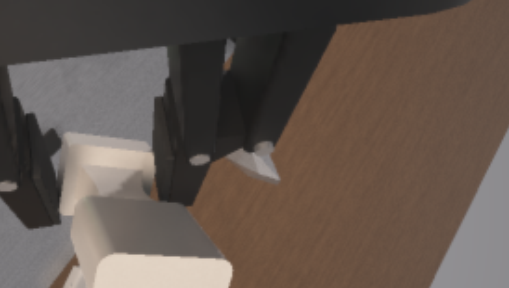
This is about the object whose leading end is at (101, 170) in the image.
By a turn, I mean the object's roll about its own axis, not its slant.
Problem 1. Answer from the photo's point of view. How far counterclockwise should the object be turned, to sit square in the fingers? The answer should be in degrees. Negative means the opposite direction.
18
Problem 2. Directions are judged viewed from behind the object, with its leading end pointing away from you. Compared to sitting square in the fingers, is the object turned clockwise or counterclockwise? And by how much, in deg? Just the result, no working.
18 degrees clockwise
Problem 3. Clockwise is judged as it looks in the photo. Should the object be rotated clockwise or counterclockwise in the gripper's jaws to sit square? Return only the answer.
Counterclockwise
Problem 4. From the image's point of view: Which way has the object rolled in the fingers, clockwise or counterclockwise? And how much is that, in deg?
18 degrees clockwise
